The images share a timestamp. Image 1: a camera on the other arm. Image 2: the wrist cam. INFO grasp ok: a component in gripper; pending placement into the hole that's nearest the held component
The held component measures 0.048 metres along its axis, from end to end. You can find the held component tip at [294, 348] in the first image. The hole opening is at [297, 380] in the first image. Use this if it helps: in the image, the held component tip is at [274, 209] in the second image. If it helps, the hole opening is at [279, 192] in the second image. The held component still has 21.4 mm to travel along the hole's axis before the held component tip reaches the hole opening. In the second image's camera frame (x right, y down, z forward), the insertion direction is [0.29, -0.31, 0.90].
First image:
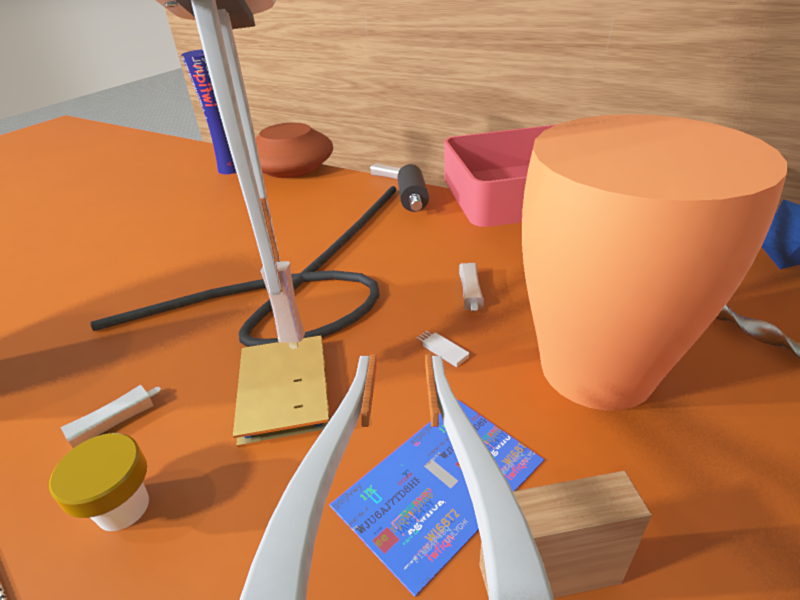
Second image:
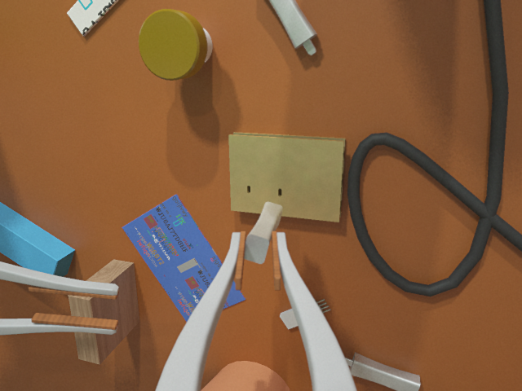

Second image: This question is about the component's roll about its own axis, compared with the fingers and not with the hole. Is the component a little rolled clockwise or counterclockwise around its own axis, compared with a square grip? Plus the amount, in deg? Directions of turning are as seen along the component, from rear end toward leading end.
Unclear from this view: somewhere between 34° clockwise and 4° clockwise. I'd look again from closer, or from another side.

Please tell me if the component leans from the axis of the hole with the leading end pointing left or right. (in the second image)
left

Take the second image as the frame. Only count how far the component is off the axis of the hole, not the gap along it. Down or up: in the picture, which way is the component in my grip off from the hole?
down

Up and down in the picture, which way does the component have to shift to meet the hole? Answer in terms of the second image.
Up

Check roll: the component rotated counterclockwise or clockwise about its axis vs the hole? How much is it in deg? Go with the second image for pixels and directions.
Can't tell exactly from this view: probably between 18° clockwise and 12° counterclockwise. A closer look or another angle would help.

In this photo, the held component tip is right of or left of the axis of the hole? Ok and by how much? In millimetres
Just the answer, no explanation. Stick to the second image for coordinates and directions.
right, 2 mm
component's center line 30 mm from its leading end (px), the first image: [283, 299]
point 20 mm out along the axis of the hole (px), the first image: [291, 353]
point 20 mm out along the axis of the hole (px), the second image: [270, 204]
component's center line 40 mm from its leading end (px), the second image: [259, 240]
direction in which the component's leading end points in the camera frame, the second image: [0.20, -0.30, 0.93]
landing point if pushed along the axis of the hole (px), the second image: [283, 196]
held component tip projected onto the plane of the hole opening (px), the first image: [301, 377]

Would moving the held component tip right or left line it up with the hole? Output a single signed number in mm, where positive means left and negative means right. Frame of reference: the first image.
2

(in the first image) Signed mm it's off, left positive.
-2 mm
